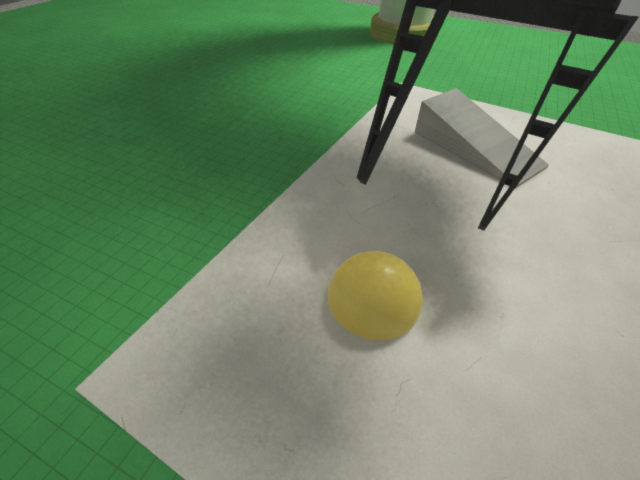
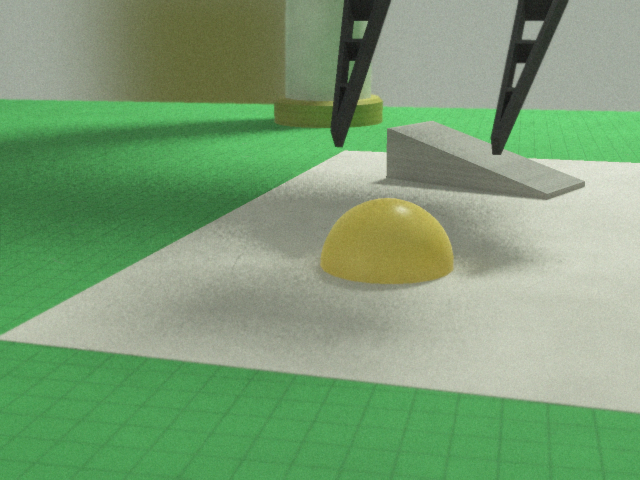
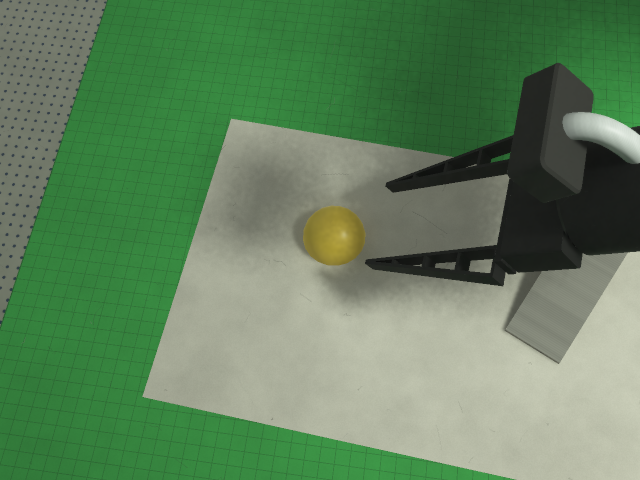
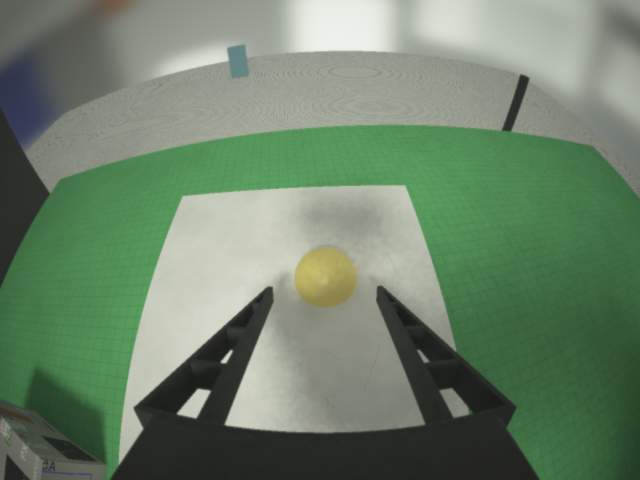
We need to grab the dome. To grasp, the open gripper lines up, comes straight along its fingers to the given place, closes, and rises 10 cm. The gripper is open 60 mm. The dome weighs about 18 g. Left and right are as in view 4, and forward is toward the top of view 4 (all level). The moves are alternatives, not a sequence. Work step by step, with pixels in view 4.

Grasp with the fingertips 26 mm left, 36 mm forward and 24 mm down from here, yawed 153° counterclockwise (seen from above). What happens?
Open fingertips: (254, 250) and (325, 282)
Their height above the table: 16 mm
Way in: a finger hits the dome at (335, 259).
Answer: A finger hits the dome on the way in.

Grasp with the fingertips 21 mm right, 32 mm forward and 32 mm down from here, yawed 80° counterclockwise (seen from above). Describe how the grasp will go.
Open fingertips: (347, 312) and (357, 244)
Their height above the table: 8 mm
Way in: clear.
The fingers overlap it by 4 mm from their tips.
They only catch its edge, so the first finger pushes it aside.
Answer: A finger catches its edge, and pushes it aside.
